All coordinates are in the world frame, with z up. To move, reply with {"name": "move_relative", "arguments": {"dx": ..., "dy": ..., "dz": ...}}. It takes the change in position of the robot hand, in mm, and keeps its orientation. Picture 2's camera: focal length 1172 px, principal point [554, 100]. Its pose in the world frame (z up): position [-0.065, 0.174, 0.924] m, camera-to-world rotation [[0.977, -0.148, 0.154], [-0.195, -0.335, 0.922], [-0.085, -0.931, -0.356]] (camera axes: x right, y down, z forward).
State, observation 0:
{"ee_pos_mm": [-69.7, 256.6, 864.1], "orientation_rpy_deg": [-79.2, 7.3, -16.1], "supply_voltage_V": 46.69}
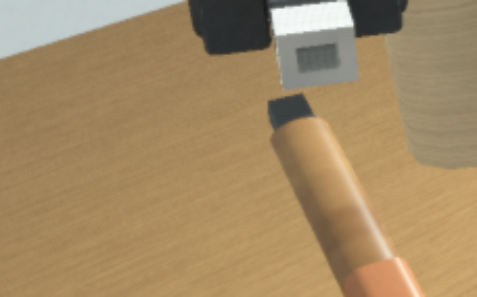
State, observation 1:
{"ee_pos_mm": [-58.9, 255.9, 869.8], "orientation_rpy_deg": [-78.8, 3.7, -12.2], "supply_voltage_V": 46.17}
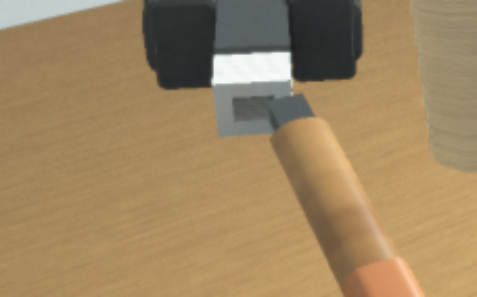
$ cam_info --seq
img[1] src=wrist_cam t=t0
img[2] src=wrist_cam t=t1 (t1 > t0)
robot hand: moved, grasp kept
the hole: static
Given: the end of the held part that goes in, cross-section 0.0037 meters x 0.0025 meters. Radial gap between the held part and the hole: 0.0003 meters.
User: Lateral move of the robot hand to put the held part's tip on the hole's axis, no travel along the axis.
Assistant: {"name": "move_relative", "arguments": {"dx": -3.2, "dy": 0.1, "dz": -0.6}}
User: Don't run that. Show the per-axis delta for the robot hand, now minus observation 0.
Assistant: [10.8, -0.7, 5.7]
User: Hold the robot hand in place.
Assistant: {"name": "move_relative", "arguments": {"dx": 0.0, "dy": 0.0, "dz": 0.0}}
